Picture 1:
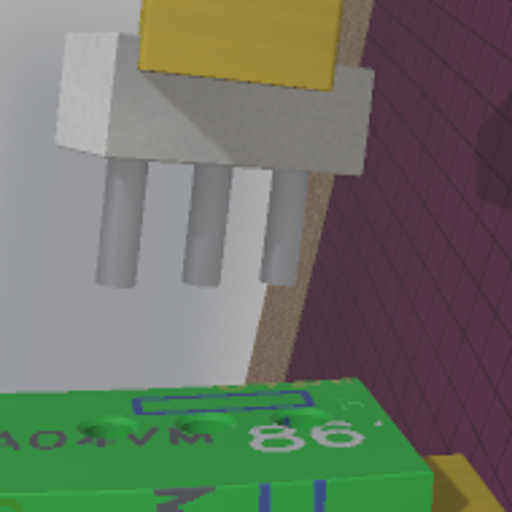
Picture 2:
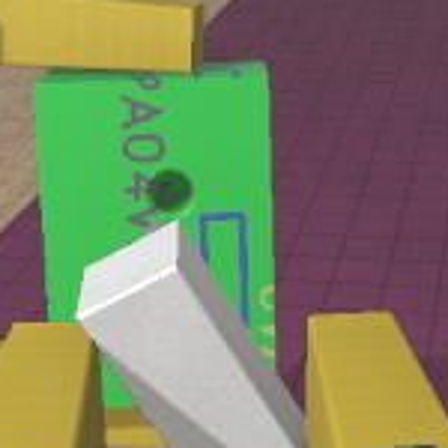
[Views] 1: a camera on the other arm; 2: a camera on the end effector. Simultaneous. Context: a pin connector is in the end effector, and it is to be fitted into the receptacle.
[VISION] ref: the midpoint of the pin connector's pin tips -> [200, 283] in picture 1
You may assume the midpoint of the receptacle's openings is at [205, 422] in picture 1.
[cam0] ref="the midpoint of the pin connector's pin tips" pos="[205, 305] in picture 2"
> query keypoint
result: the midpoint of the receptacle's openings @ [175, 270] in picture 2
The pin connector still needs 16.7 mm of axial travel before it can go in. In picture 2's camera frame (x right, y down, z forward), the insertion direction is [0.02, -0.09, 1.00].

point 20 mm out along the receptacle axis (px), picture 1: [202, 264]
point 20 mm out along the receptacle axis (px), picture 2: [171, 313]
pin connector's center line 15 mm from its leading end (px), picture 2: [207, 357]
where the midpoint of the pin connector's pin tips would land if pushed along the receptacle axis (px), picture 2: [205, 269]
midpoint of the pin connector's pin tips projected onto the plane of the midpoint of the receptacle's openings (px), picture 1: [202, 410]
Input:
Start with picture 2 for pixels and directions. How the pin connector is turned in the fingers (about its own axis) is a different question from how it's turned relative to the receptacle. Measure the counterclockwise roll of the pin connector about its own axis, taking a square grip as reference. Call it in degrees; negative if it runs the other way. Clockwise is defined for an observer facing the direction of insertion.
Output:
+28
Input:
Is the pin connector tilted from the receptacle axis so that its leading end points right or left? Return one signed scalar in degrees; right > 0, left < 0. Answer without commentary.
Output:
-1
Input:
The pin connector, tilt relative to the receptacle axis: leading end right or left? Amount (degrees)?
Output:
1° left
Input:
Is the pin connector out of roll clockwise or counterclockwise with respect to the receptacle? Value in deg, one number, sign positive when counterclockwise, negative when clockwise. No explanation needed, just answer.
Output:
+28
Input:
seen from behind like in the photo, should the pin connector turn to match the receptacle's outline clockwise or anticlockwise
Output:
clockwise
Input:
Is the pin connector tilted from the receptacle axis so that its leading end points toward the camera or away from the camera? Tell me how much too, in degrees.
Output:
8° toward
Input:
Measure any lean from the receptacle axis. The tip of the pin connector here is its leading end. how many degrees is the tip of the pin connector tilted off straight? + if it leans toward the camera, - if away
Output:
+8°
